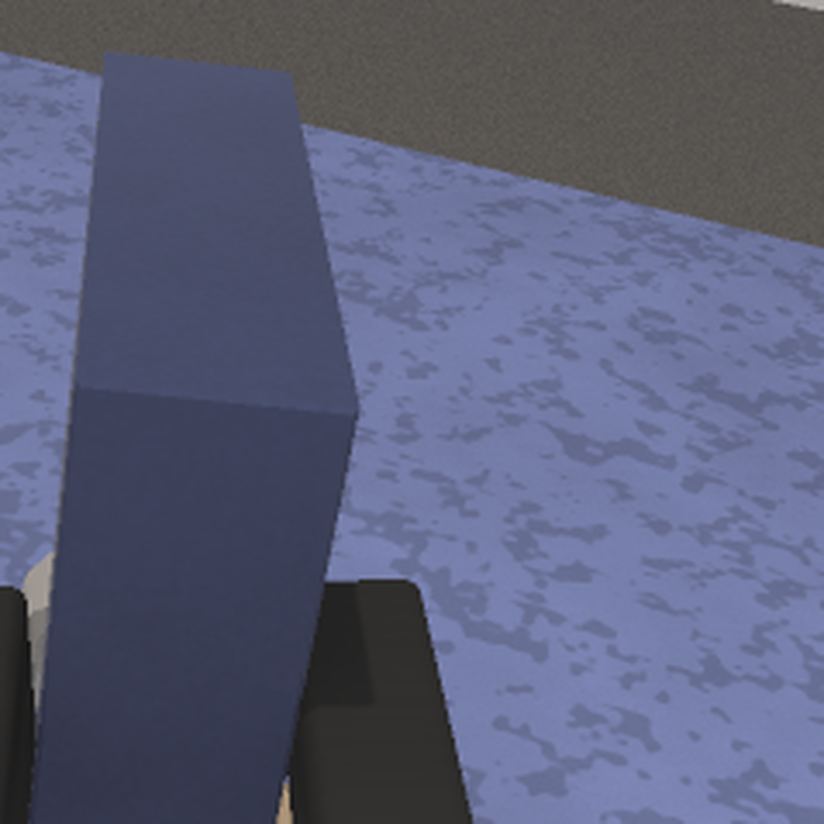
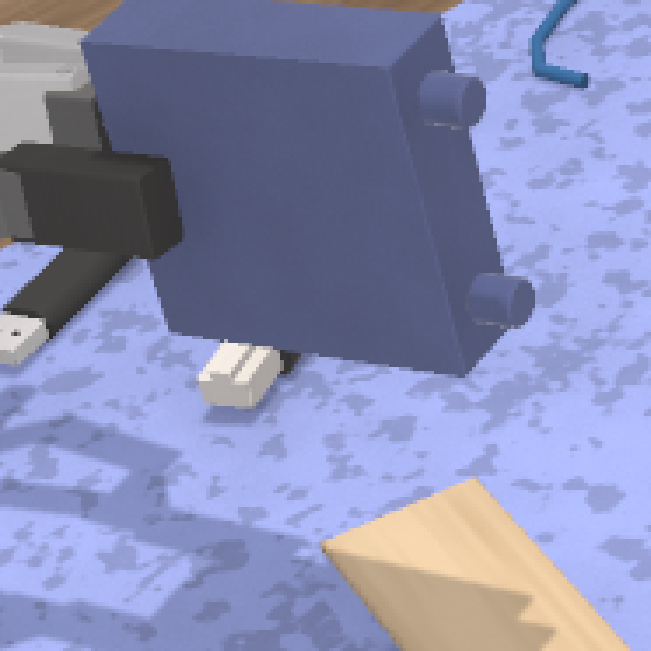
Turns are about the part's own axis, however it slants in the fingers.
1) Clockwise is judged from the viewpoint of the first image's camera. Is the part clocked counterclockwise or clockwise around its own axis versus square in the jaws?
clockwise
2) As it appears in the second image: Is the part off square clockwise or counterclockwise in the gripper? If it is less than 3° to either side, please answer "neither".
counterclockwise
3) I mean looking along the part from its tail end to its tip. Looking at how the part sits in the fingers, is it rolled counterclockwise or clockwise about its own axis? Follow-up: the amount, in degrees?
clockwise, 7.8°
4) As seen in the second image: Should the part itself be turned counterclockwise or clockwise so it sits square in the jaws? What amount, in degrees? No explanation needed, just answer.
clockwise, 7.8°
